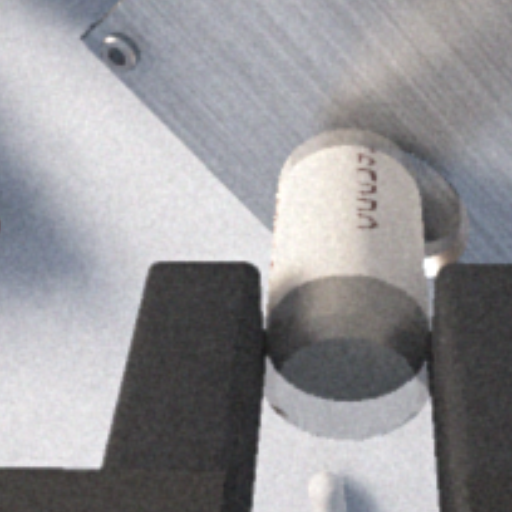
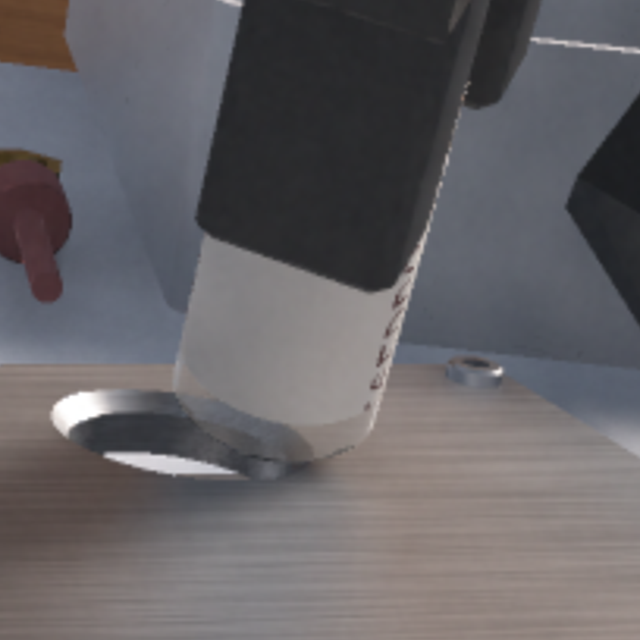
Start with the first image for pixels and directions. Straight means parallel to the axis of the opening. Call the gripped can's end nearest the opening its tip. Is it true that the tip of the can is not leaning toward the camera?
Yes

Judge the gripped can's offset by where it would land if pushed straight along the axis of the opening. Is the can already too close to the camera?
Yes

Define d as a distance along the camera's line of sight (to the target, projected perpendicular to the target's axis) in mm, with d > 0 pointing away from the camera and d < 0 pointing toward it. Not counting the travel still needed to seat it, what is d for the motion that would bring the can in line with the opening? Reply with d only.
5.3

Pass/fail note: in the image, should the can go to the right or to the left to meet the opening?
To the right

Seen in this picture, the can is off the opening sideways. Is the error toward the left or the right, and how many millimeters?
Toward the left, 7.2 mm

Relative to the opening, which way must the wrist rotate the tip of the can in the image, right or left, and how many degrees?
Right, 15 degrees

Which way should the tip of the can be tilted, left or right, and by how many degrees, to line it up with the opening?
Right, 15 degrees

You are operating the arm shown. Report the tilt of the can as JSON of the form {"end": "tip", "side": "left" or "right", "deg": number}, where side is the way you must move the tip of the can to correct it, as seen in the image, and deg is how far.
{"end": "tip", "side": "right", "deg": 15}
